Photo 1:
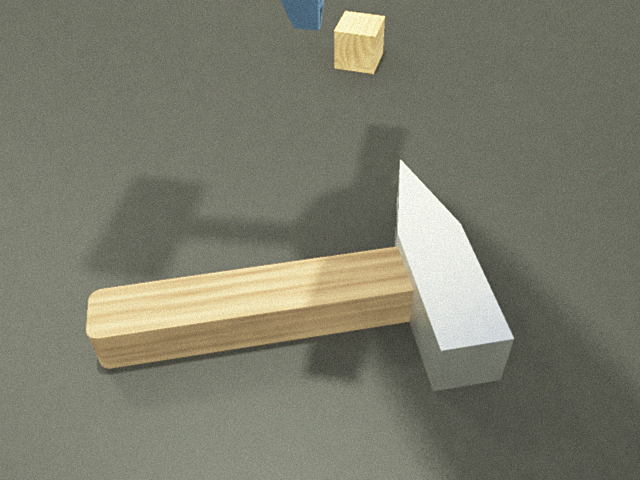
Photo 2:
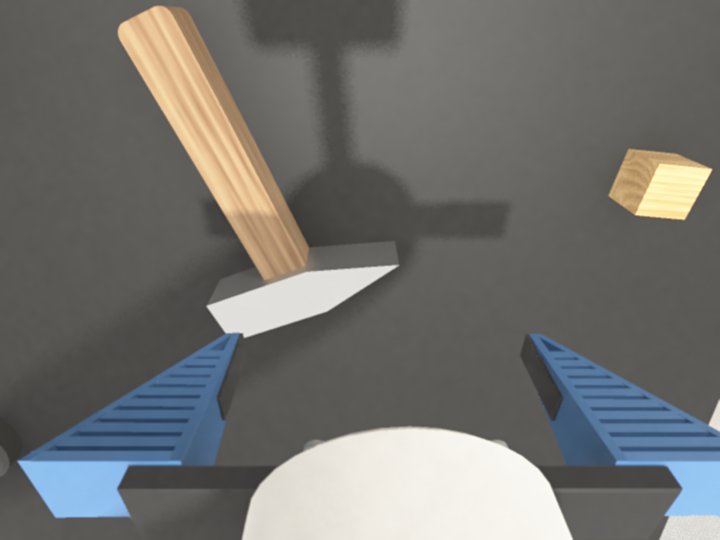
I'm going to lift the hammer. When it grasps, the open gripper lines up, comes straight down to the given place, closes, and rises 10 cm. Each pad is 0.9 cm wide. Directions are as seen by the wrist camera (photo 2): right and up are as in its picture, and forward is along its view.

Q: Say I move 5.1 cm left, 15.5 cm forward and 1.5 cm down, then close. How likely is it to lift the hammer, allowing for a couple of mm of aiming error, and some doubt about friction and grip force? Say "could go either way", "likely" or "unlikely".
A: unlikely

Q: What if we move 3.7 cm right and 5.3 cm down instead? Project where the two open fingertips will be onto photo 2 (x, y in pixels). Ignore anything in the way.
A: (357, 503) and (633, 502)

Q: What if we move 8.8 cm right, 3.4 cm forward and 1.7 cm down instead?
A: (482, 371) and (703, 372)
